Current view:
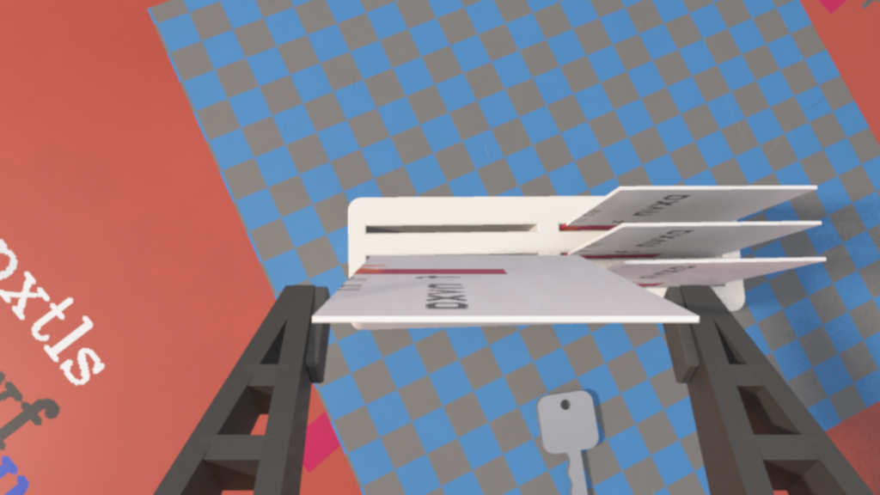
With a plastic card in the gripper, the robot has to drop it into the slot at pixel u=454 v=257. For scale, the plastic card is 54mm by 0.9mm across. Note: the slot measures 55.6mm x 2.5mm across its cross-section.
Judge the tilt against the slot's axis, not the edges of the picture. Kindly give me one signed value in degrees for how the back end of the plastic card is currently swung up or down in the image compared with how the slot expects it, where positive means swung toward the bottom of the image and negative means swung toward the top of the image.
+14.6°
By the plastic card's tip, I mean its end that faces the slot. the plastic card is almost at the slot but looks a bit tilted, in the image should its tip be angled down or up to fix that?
its tip should be angled down.
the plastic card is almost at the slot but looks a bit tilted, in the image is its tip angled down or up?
its tip is angled up.
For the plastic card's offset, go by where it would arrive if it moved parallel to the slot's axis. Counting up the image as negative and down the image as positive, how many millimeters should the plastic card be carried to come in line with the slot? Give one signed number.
-5.7 mm
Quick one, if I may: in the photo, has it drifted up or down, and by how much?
Down, 5.7 mm
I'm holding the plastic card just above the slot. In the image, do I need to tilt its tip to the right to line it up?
No
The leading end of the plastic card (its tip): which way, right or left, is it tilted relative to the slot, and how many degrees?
Right, 6.6°
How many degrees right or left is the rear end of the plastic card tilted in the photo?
6.6° left.
